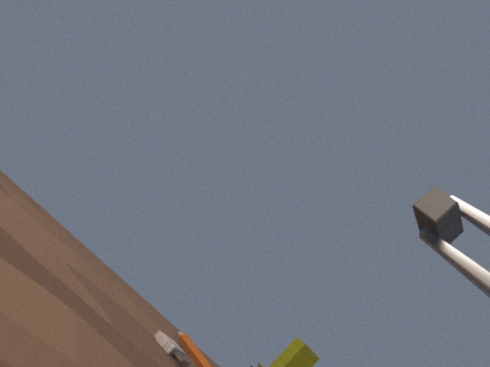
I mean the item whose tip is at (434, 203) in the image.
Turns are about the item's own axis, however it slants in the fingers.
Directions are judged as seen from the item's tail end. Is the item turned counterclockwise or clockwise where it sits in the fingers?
Counterclockwise
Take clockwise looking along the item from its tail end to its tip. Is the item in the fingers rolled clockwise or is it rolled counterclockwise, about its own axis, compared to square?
Counterclockwise
